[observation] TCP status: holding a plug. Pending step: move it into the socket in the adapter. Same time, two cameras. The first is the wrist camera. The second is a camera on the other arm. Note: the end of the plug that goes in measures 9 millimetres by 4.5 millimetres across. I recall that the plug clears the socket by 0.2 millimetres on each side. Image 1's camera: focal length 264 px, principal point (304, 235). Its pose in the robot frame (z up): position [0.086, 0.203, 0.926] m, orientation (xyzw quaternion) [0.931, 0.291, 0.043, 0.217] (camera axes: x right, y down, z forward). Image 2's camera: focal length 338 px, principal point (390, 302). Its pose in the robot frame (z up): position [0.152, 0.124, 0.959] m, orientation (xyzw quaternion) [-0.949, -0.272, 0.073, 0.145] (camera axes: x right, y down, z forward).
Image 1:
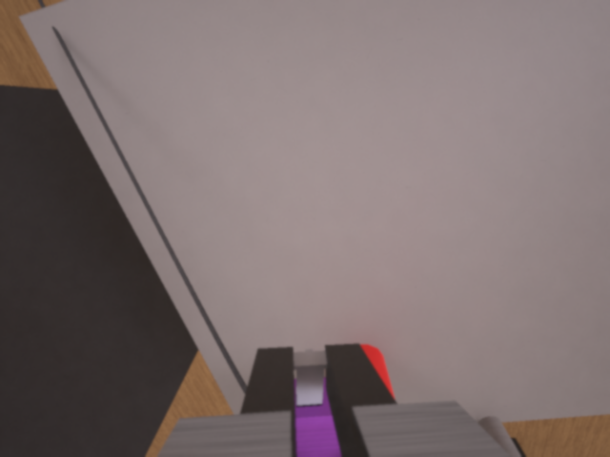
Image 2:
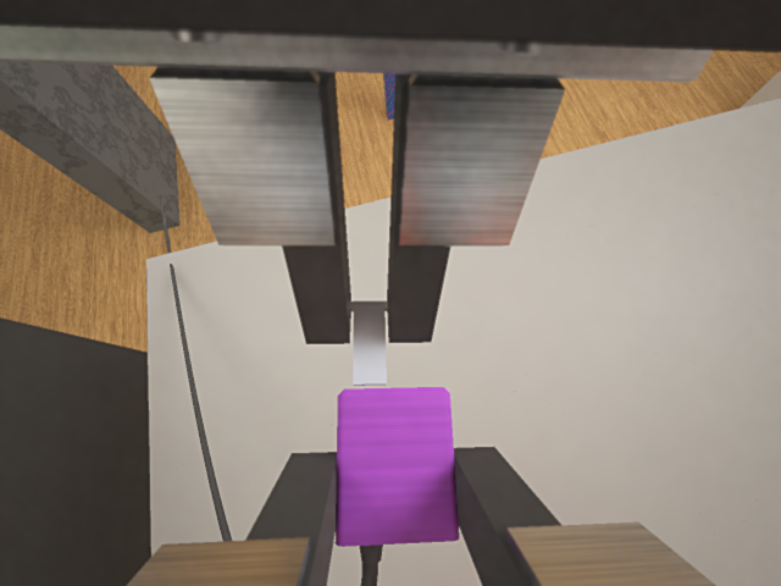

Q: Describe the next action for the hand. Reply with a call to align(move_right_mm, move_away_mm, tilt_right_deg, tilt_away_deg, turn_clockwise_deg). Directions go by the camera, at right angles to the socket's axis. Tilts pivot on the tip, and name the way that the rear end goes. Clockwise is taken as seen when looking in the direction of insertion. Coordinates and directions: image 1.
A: align(0.0, 0.1, 0, 0, 0)

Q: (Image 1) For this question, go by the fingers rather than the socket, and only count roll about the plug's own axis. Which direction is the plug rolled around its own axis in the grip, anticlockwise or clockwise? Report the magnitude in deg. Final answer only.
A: 0 deg
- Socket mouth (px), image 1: (309, 399)
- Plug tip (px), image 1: (309, 398)
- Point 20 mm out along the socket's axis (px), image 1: (309, 365)
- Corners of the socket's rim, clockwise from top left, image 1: (295, 393), (321, 391), (322, 405), (296, 407)
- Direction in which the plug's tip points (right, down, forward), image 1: [0.00, 0.87, 0.50]
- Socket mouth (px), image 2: (370, 388)
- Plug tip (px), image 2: (370, 385)
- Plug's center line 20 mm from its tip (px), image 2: (369, 313)
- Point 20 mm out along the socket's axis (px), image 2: (369, 316)
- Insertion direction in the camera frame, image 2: [0.02, 0.97, -0.25]
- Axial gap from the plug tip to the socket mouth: 0.8 mm
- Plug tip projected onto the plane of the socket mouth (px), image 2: (370, 388)
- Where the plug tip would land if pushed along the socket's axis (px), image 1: (309, 399)
